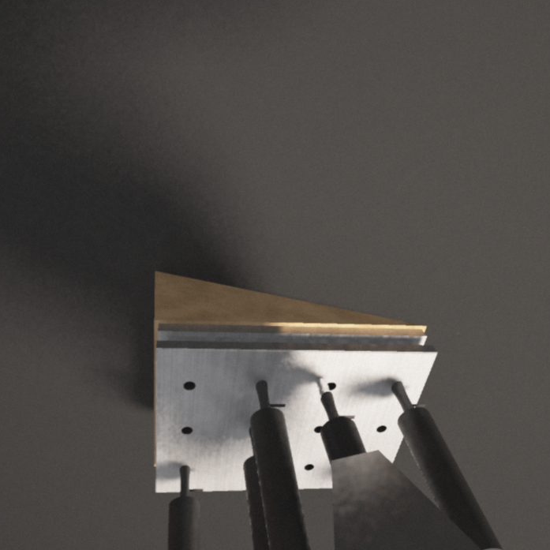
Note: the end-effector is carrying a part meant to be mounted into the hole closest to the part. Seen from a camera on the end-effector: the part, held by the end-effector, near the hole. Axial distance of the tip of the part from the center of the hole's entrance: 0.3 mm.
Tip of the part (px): (320, 380)
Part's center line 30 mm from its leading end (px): (344, 448)
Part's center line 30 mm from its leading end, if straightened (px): (345, 455)
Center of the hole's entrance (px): (330, 386)
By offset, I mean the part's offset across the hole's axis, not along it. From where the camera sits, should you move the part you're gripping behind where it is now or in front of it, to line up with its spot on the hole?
Behind
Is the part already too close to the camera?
Yes
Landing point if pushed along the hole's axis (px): (320, 379)
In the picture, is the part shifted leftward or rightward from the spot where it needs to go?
It's shifted leftward.
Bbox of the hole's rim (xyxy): [324, 382, 336, 390]
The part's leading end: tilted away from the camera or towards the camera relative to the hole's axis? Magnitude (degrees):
Away, 6°
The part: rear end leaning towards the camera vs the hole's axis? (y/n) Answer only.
Yes
